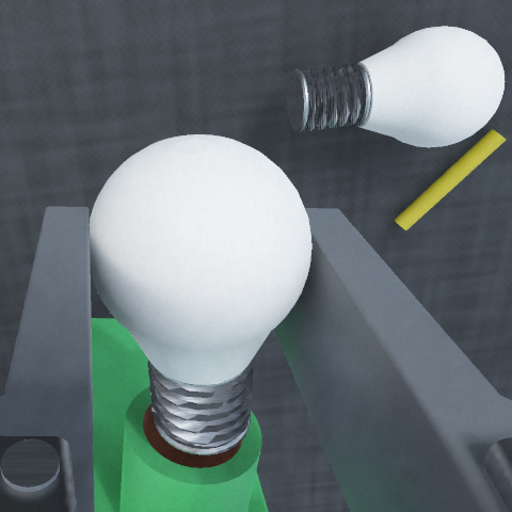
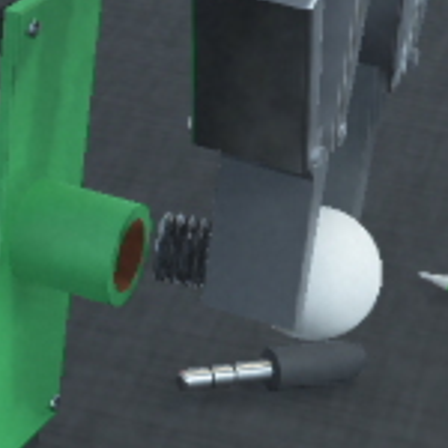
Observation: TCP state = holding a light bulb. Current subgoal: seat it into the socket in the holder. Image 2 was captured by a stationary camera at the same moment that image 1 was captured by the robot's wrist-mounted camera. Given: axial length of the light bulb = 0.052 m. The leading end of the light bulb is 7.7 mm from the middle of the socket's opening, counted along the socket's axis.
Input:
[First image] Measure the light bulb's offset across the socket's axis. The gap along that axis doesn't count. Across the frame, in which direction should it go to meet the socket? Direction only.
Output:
left

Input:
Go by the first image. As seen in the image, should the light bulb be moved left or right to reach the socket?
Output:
Left

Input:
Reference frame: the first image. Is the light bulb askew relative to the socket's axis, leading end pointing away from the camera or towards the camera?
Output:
Away

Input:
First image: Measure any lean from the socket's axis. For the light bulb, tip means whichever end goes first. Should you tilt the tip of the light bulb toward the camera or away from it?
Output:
toward

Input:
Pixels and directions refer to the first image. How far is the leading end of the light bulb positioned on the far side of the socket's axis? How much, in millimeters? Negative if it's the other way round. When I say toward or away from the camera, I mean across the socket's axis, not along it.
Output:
-4.6

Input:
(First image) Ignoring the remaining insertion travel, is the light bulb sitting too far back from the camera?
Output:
No.

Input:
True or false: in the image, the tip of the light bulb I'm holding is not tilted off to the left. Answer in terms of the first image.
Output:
True

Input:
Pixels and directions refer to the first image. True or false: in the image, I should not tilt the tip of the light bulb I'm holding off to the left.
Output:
False
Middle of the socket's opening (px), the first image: (192,426)
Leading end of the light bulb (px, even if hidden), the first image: (201,416)
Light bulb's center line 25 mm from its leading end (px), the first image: (197,305)
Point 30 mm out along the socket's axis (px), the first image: (209,296)
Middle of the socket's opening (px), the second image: (129,255)
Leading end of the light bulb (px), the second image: (161,246)
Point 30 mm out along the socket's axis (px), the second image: (247,288)
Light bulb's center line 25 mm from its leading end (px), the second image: (265,264)
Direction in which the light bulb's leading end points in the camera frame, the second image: [-0.94, -0.16, 0.29]
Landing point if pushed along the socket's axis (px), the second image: (131,237)
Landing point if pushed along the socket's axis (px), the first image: (197,447)

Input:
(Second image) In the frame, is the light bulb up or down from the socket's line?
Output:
It's up from the line in the frame.
